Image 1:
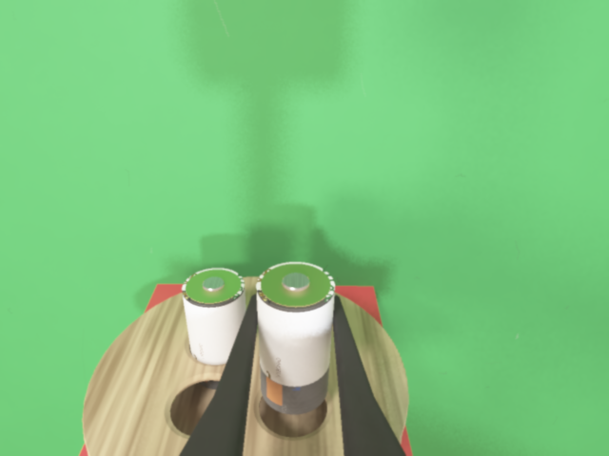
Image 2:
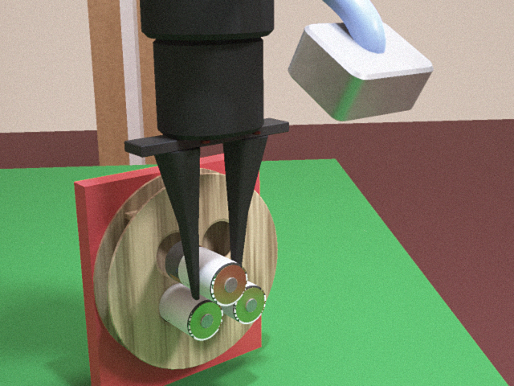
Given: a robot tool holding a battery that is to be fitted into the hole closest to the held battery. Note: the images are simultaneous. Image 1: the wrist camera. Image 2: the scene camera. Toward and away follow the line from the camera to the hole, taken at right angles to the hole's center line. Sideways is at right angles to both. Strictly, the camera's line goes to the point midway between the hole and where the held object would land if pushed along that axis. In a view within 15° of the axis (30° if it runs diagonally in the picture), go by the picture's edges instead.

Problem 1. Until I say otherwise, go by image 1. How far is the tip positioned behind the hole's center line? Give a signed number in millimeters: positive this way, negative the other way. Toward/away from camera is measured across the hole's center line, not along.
+1.9

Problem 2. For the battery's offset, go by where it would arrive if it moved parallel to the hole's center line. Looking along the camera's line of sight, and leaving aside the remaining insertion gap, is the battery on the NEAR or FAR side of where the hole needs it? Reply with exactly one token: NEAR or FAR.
FAR
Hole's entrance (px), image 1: (293, 404)
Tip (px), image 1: (294, 386)
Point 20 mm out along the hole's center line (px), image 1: (293, 368)
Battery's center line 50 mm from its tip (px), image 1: (295, 283)
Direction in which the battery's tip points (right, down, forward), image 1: [-0.02, 0.86, 0.50]
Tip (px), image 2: (182, 260)
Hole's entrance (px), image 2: (175, 253)
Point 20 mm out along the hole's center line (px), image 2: (193, 262)
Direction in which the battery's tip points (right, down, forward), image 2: [-0.62, -0.21, 0.75]
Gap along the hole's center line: 8.1 mm
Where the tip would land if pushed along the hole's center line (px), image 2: (175, 256)
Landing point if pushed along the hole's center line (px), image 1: (294, 400)
